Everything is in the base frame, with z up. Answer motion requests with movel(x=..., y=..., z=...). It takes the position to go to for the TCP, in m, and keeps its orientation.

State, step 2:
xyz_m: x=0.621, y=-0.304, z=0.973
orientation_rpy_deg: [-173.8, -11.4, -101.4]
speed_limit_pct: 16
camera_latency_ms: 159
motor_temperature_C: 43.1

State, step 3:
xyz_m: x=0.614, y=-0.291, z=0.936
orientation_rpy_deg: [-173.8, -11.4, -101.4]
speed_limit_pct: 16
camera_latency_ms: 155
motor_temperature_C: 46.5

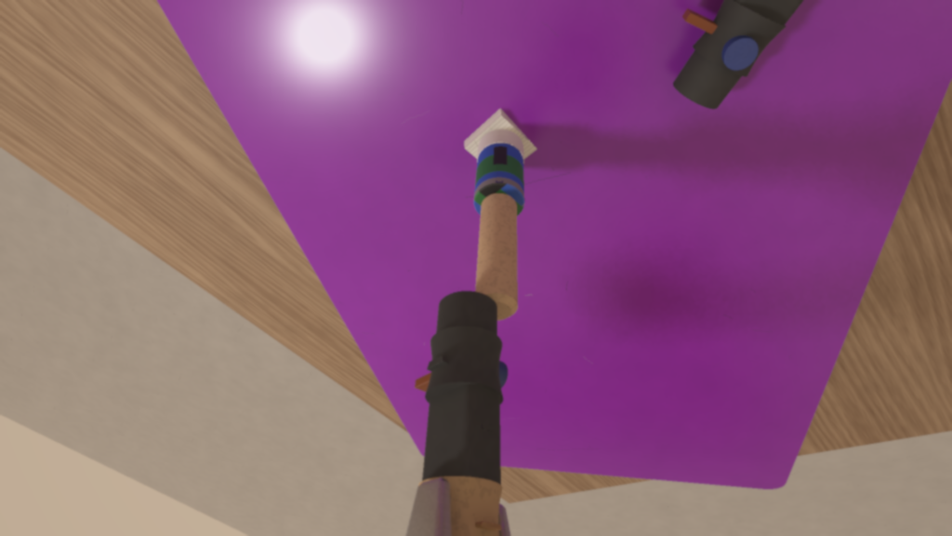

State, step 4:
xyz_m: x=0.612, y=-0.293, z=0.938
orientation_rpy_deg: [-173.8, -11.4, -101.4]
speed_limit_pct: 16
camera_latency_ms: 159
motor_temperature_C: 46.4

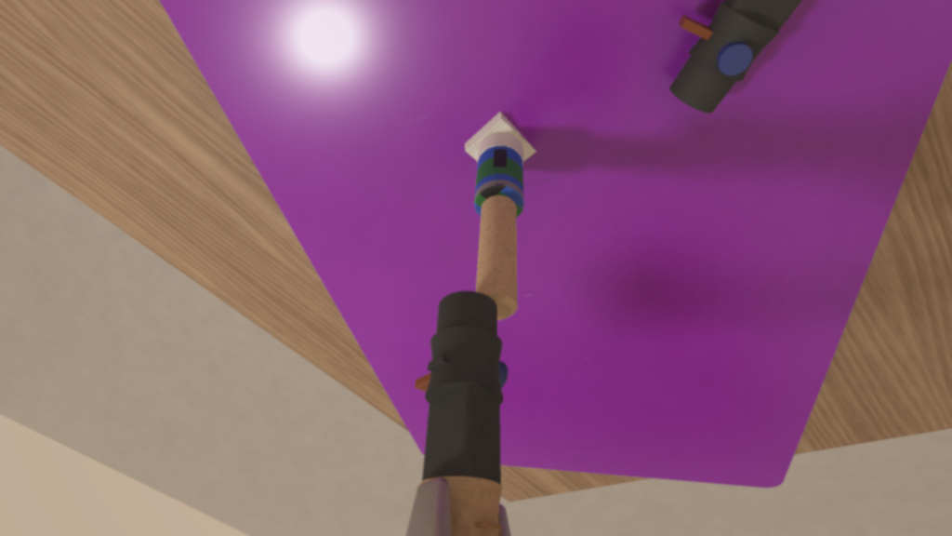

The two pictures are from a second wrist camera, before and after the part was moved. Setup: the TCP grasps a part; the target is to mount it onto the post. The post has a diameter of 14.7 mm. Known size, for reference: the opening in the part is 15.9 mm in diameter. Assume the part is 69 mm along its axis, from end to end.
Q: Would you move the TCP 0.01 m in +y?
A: movel(x=0.612, y=-0.283, z=0.938)
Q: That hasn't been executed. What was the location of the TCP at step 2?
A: x=0.621, y=-0.304, z=0.973
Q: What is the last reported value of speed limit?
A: 16%
